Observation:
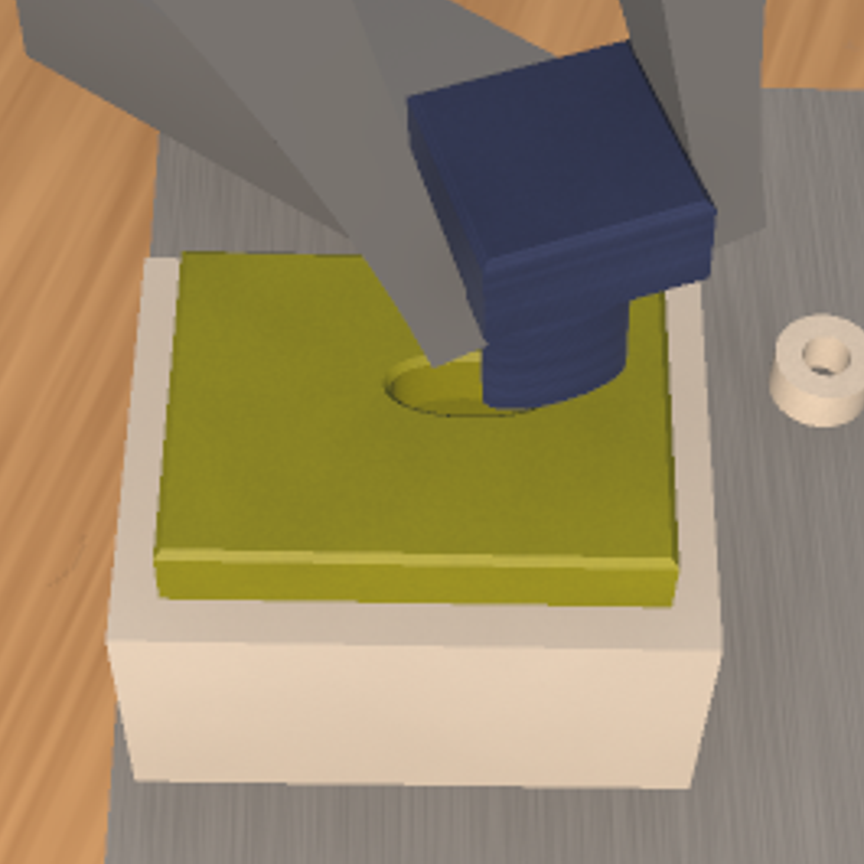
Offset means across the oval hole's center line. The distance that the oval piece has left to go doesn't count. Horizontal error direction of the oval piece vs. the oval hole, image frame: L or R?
R
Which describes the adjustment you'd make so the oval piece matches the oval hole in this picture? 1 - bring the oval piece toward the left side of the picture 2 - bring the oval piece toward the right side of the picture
1
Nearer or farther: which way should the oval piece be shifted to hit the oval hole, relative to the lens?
Farther
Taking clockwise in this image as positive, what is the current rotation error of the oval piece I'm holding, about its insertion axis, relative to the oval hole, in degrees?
-19°
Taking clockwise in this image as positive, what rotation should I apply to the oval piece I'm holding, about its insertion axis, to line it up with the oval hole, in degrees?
+19°
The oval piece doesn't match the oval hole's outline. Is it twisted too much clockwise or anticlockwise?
anticlockwise
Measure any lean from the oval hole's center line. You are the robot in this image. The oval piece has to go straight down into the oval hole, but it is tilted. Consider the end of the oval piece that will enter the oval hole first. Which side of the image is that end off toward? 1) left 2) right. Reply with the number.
2
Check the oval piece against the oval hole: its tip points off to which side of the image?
Right
